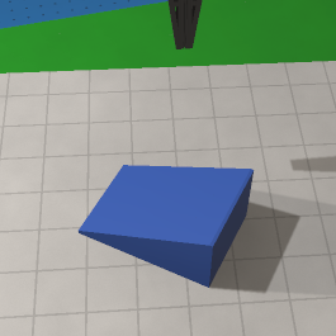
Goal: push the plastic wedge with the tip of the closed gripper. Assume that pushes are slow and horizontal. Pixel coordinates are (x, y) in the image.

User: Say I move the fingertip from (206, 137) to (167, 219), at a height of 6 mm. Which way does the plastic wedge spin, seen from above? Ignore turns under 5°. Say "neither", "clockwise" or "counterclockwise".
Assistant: counterclockwise

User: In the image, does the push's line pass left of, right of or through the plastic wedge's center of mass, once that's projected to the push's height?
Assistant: Left of it

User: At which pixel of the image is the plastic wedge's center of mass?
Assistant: (182, 217)

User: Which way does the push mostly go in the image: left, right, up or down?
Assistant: down
